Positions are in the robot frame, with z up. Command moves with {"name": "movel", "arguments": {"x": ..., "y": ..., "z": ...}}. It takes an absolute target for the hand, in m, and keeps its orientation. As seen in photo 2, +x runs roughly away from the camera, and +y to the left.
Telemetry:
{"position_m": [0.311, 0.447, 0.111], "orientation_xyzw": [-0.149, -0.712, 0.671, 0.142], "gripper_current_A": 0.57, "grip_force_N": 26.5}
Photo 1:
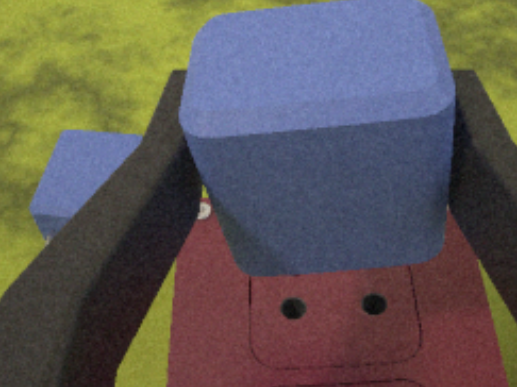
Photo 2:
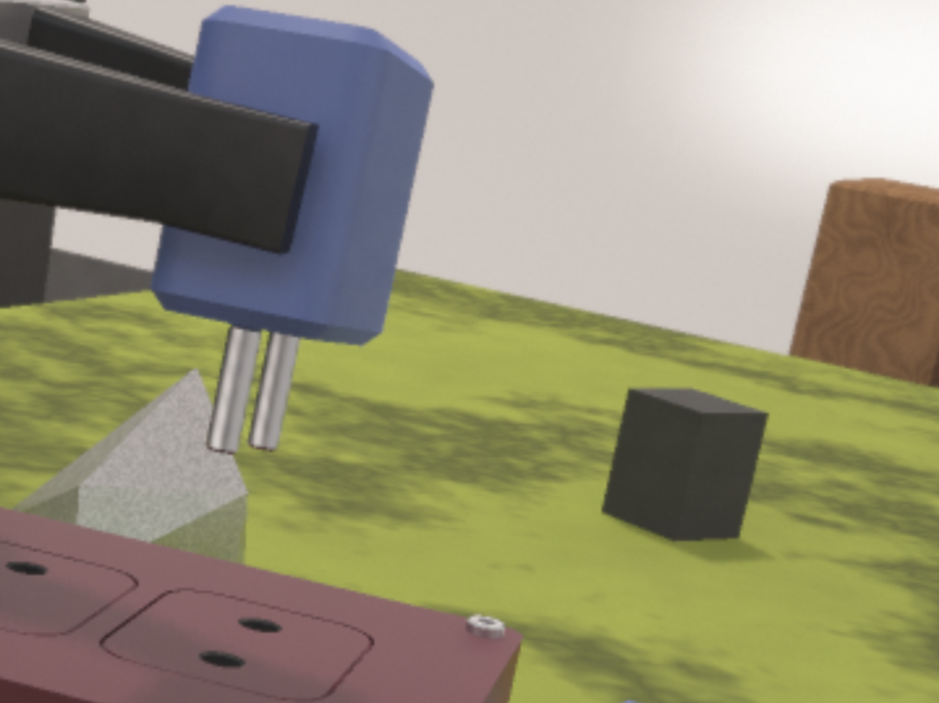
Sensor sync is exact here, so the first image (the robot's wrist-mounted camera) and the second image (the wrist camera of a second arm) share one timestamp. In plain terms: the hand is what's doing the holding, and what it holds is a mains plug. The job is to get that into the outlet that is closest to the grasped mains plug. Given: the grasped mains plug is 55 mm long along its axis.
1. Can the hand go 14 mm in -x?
{"name": "movel", "arguments": {"x": 0.297, "y": 0.447, "z": 0.111}}
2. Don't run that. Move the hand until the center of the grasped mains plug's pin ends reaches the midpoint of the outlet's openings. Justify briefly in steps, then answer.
Now at [0.311, 0.447, 0.111]
Move by [-0.001, -0.004, -0.026]
x: 0.311 - 0.001 = 0.310
y: 0.447 - 0.004 = 0.443
z: 0.111 - 0.026 = 0.085
Answer: {"name": "movel", "arguments": {"x": 0.310, "y": 0.443, "z": 0.085}}
